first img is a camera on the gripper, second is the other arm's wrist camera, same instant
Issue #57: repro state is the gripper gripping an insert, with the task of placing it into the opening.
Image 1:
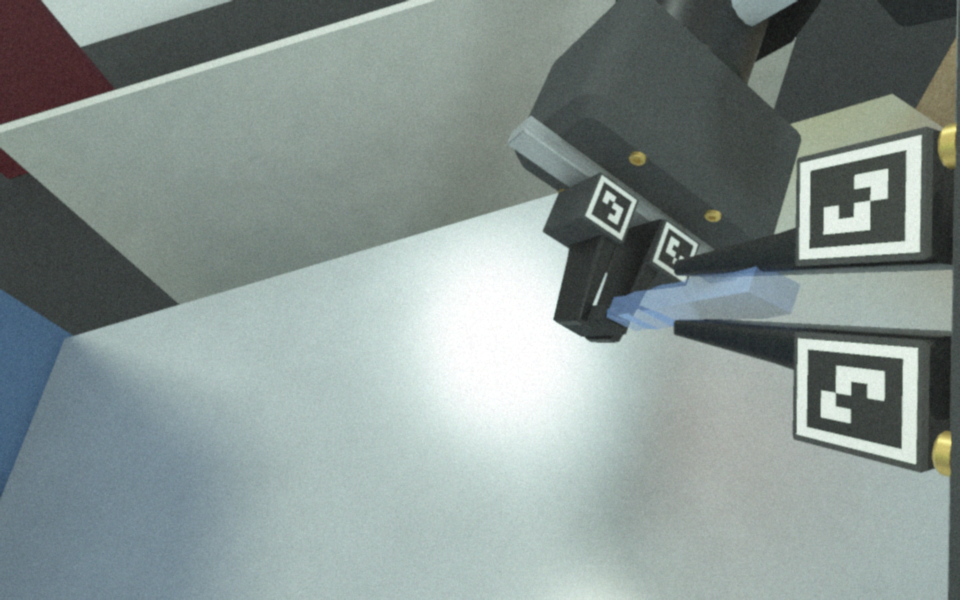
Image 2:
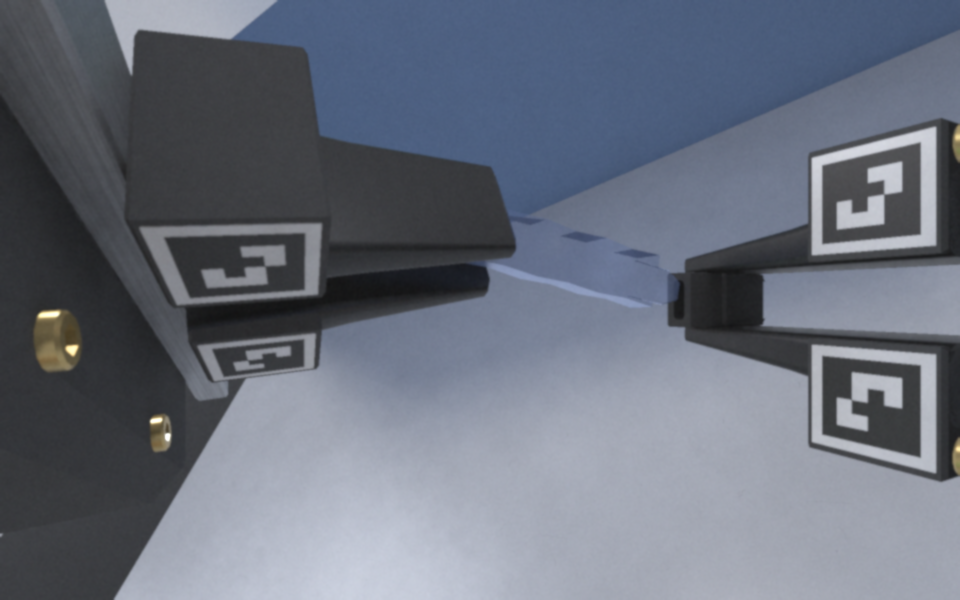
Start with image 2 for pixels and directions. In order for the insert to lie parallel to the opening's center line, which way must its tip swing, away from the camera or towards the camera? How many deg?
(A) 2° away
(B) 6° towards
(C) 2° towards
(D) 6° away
D
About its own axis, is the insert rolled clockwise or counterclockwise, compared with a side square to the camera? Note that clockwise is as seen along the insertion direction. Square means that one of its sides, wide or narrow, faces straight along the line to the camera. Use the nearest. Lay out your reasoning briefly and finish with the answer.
Across its tip, its midline runs from (675,300) to (678,282)
Square to the camera, that would run from (673,299) to (679,282)
So it's rolled about 14° counterclockwise
So: counterclockwise
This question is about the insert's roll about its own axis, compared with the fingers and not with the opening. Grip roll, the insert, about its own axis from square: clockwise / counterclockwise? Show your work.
Across its tip, its midline runs from (675,300) to (678,282)
Square in the fingers, that would run from (678,299) to (675,283)
So it's rolled about 25° clockwise
So: clockwise
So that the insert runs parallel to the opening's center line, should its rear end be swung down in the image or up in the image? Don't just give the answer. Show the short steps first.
Tip at (676,291)
30 mm back along its center line: (546,253)
If it were straight, that would be at (552,289)
The difference has a component of 36.9 px up in the image
At about 5.78 px/mm, that's 36.9 / 5.78 = 6.4 mm
Its rear end leans asin(6.4 / 30) = 12° that way, so its tip points down in the image
So: down
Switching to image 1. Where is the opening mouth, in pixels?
(615,319)
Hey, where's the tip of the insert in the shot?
(612,316)
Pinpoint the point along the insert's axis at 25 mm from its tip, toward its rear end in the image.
(656,308)
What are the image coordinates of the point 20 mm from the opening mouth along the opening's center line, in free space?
(664,314)
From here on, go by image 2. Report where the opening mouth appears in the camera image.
(678,300)
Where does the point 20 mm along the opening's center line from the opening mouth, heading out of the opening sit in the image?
(600,300)
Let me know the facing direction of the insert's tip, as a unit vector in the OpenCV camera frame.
[0.91, 0.21, 0.36]
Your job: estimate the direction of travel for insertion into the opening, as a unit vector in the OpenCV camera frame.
[0.89, 0.00, 0.46]
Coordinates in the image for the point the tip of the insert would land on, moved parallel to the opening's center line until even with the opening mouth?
(678,291)
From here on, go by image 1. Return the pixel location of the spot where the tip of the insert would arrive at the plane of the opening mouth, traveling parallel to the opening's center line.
(611,316)
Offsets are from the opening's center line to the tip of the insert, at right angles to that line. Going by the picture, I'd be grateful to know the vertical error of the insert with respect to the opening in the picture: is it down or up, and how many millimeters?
Up, 0.8 mm
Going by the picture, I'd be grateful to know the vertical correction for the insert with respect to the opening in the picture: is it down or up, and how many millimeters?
Down, 0.8 mm
